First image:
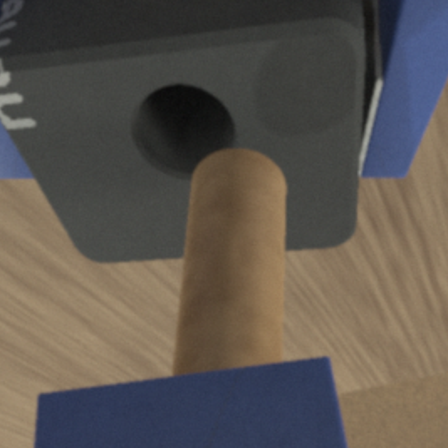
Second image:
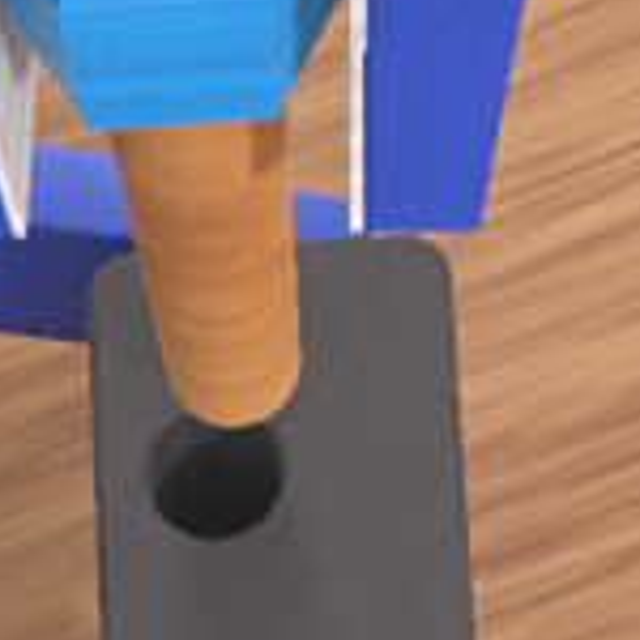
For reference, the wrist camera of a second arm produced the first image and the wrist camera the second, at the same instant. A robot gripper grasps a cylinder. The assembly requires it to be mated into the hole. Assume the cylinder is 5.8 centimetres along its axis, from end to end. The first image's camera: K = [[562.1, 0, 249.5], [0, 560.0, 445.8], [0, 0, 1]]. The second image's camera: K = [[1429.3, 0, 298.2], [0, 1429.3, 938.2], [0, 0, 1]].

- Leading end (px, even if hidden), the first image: (239, 180)
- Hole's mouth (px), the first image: (185, 135)
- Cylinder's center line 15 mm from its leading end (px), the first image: (233, 273)
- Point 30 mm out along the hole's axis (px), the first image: (164, 326)
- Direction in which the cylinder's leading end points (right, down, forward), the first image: [0.04, -0.93, 0.38]
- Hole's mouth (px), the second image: (213, 470)
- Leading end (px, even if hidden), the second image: (234, 369)
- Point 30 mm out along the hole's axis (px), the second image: (174, 301)
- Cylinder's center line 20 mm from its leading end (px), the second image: (215, 244)
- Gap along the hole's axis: 5.7 mm
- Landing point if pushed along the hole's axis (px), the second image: (239, 398)
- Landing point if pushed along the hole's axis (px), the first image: (241, 149)

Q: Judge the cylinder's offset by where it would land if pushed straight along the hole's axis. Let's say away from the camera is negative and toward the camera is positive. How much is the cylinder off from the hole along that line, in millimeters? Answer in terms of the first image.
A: -0.8 mm

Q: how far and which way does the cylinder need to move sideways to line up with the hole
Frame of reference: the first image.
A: 7.4 mm left

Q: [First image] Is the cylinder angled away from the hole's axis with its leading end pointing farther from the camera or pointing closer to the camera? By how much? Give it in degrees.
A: 1° closer

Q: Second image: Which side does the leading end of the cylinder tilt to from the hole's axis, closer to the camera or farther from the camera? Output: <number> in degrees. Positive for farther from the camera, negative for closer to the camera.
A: 0
